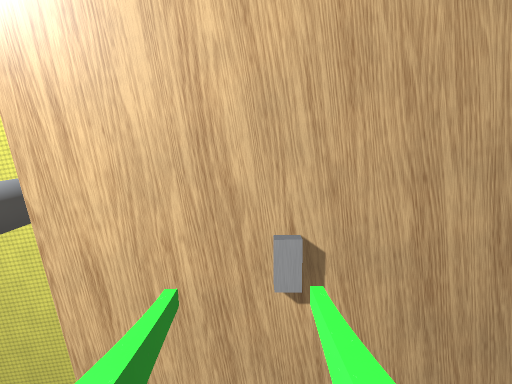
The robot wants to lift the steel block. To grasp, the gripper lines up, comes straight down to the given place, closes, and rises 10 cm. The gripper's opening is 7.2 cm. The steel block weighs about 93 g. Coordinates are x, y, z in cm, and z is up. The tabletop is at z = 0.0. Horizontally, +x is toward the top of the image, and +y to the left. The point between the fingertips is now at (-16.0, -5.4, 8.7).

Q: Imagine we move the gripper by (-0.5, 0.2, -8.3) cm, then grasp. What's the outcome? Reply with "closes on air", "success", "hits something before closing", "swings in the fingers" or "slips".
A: hits something before closing
